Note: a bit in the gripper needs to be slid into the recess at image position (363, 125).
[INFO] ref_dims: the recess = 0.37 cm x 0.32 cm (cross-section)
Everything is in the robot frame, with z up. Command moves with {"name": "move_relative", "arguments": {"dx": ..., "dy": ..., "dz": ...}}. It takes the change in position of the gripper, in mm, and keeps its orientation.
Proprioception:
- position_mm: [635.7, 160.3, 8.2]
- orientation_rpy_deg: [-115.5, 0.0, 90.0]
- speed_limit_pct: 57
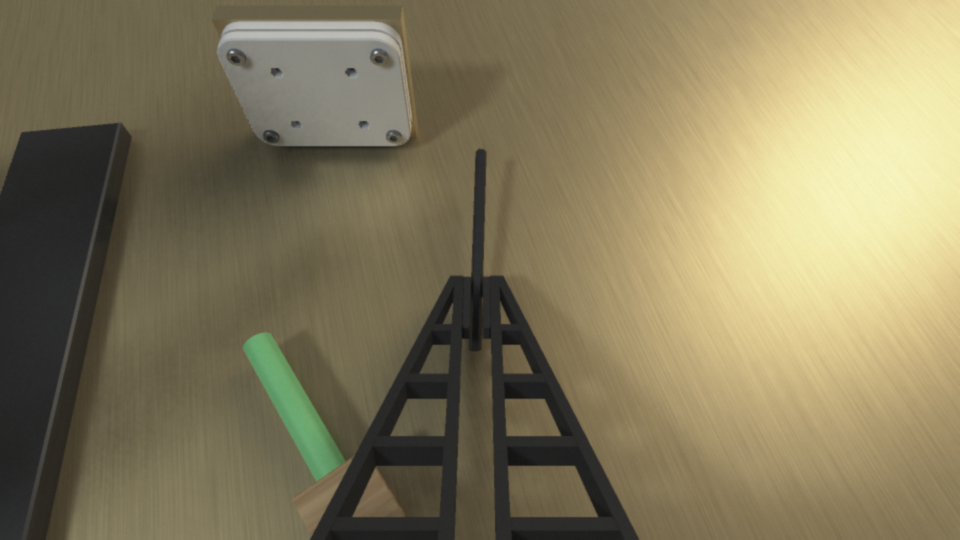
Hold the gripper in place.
{"name": "move_relative", "arguments": {"dx": 0.0, "dy": 0.0, "dz": 0.0}}
